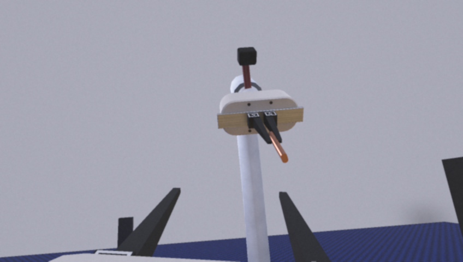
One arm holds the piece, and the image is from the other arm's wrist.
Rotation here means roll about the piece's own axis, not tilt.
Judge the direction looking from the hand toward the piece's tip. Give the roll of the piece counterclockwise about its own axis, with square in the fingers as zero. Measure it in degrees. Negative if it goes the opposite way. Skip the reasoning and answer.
-16
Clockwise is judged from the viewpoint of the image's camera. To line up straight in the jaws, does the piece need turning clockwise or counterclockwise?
Clockwise
